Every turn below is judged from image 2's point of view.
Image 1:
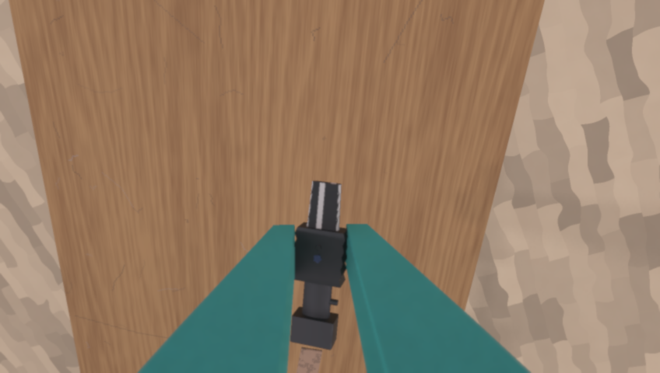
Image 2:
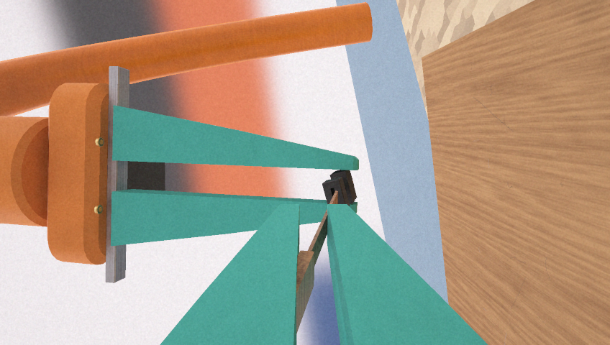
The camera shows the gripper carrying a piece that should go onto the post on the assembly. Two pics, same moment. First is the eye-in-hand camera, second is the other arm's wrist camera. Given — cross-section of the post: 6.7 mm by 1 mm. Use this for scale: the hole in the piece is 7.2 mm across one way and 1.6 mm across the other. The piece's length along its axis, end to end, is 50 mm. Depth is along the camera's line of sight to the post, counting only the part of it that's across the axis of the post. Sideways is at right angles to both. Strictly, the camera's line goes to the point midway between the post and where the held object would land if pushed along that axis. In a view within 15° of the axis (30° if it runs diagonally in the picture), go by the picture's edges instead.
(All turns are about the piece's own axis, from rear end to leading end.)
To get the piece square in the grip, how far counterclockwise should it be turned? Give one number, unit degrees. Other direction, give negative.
-16.4
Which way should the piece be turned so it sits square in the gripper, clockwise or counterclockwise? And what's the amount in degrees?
Clockwise, 16.4 degrees
